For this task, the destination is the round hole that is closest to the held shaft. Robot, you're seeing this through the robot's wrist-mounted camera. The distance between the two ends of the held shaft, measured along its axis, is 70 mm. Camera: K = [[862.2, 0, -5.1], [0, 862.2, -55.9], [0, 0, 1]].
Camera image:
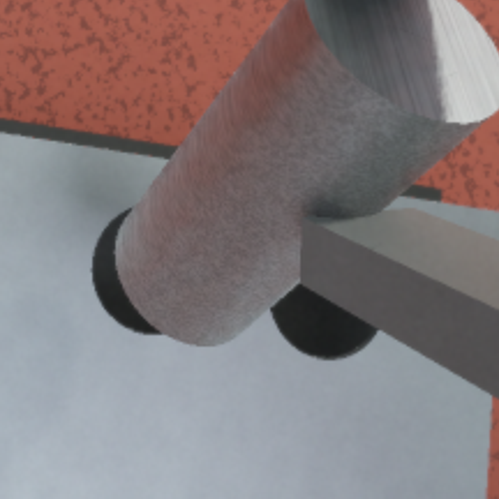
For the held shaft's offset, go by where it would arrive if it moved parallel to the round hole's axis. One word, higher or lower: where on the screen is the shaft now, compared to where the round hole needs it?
higher
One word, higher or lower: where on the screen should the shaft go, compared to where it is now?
lower
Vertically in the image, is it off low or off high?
High
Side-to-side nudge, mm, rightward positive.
3.6 mm
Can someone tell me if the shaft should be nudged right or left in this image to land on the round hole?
It should be nudged right.
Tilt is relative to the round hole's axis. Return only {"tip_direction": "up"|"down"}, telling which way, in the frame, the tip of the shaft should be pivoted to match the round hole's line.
{"tip_direction": "up"}
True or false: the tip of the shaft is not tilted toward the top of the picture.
True
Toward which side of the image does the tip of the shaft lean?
Left
